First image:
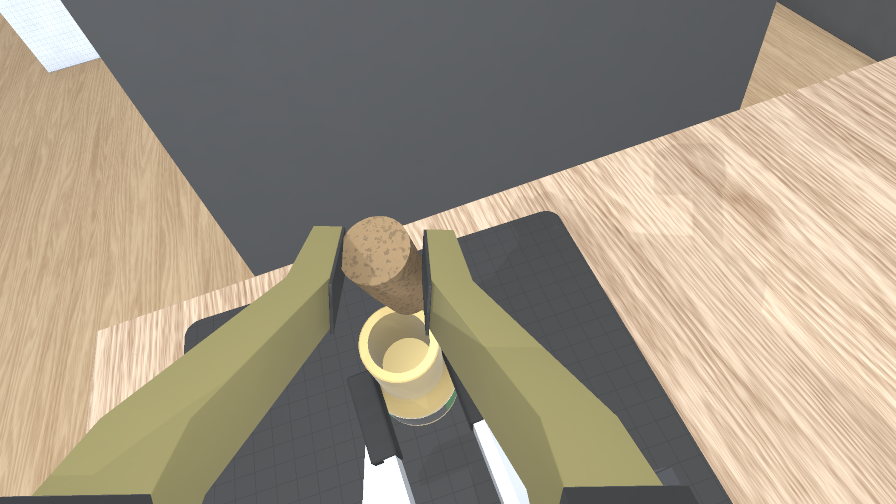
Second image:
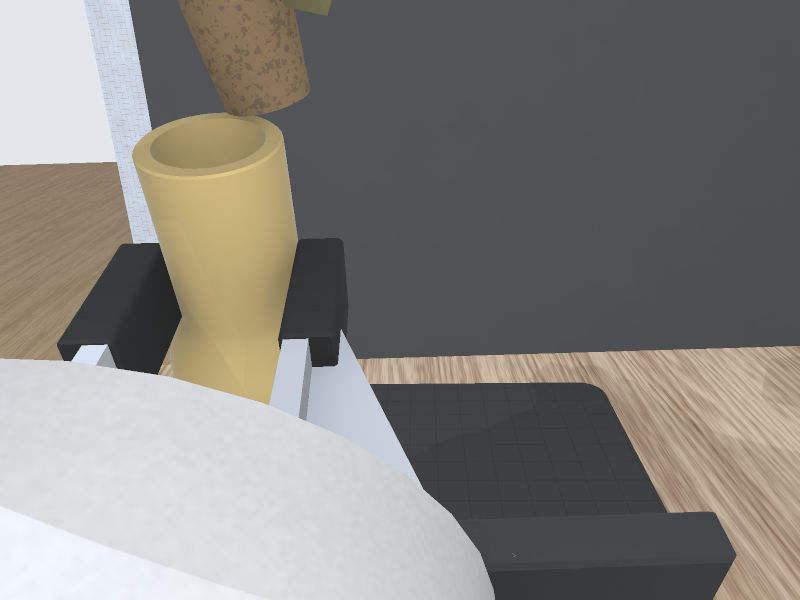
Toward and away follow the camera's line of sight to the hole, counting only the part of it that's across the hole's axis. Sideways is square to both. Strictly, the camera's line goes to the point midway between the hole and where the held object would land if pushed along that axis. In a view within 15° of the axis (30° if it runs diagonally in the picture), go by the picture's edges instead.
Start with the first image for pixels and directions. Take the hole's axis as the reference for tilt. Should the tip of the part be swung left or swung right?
It should be swung left.
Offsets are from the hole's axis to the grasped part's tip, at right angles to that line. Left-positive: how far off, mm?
-8.3 mm
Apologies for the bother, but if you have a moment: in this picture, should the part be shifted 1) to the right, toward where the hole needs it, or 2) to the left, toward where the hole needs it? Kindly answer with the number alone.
2
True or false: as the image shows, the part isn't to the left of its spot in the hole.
True
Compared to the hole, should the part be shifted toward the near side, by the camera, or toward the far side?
Toward the near side, 14.0 mm.
